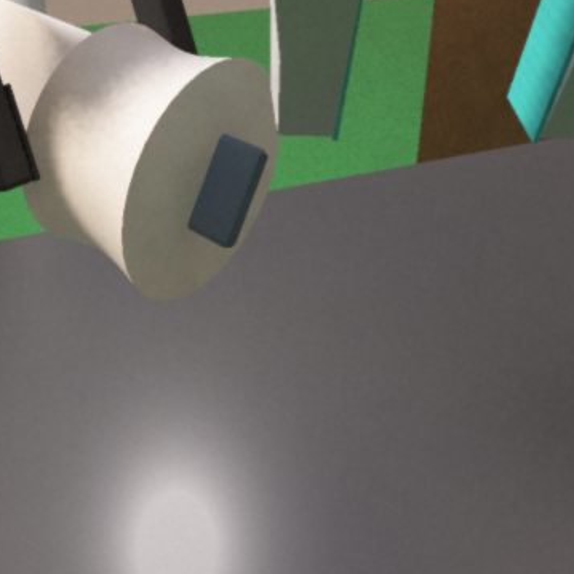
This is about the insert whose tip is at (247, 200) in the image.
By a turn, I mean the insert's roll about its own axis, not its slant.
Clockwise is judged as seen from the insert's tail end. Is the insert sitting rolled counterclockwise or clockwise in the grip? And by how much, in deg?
counterclockwise, 27°
